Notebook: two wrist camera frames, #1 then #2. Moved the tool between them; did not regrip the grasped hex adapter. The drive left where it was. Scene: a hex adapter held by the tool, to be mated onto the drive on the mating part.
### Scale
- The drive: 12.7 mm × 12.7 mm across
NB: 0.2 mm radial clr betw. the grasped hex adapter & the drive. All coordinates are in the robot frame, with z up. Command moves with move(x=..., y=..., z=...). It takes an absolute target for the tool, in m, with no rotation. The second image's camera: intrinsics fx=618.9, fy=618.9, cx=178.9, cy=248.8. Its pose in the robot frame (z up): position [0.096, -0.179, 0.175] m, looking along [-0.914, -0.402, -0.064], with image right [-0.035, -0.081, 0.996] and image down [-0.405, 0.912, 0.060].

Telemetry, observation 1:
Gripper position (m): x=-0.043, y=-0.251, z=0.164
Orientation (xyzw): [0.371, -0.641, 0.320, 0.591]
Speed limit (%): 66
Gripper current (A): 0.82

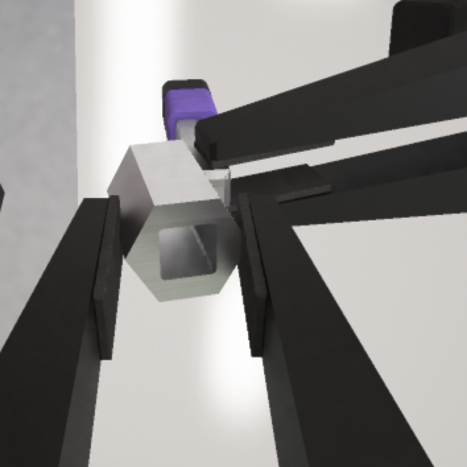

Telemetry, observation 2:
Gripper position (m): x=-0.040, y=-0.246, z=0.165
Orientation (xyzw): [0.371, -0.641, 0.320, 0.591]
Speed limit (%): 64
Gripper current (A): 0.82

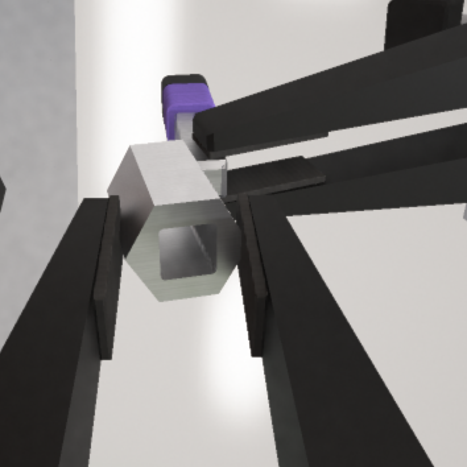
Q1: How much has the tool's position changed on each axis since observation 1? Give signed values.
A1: x=0.003, y=0.005, z=0.001
